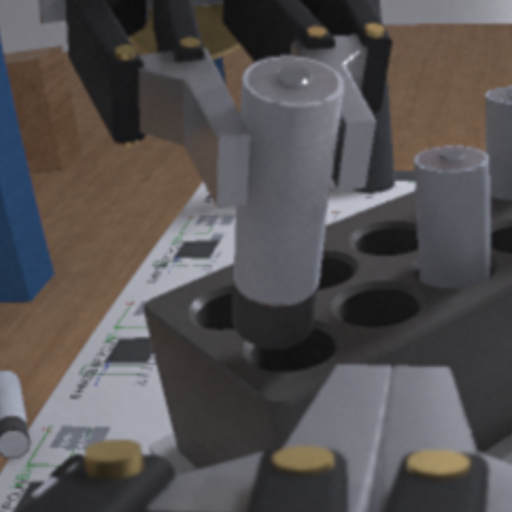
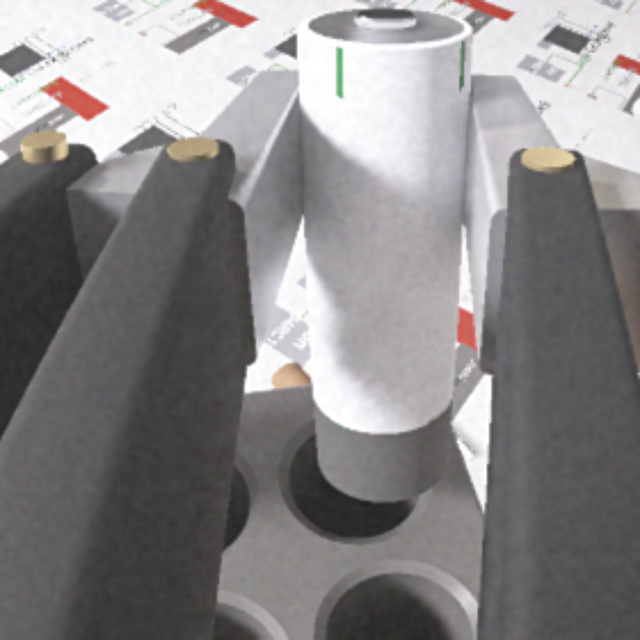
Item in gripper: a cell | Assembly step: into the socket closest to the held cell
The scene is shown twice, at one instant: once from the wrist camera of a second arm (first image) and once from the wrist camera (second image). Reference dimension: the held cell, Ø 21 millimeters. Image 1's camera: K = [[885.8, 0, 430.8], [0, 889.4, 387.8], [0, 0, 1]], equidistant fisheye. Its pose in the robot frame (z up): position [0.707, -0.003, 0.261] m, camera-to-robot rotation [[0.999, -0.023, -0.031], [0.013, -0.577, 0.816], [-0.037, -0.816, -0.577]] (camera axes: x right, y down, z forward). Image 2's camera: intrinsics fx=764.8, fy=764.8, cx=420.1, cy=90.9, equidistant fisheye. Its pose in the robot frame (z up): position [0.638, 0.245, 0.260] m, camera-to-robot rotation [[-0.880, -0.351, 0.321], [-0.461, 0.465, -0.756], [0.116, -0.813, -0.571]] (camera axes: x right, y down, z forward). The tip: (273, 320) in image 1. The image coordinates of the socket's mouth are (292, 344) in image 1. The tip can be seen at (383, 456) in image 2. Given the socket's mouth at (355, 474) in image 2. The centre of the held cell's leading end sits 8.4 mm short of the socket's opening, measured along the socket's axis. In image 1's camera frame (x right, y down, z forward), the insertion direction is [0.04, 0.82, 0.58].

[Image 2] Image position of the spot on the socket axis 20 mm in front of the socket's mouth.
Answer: (362, 417)
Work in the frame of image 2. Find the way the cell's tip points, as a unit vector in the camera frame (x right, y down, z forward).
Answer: [-0.03, 0.95, 0.31]
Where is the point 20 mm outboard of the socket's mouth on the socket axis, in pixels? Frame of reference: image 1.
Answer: (282, 276)
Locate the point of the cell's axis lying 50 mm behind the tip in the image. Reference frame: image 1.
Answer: (285, 158)
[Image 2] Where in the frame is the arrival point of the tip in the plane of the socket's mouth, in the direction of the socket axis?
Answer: (379, 478)
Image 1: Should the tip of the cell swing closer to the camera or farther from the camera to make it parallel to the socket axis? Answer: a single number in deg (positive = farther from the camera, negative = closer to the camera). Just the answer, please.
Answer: -15
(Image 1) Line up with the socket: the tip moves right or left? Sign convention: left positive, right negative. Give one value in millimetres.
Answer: -4.0
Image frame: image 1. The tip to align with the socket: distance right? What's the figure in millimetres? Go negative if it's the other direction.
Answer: 4.0
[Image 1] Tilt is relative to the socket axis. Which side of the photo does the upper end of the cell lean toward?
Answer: The right.
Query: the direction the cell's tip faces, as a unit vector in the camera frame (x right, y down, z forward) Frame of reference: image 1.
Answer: [-0.18, 0.65, 0.74]
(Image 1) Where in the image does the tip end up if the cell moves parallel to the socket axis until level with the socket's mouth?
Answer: (277, 348)
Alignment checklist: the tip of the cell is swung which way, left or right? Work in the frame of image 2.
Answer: right
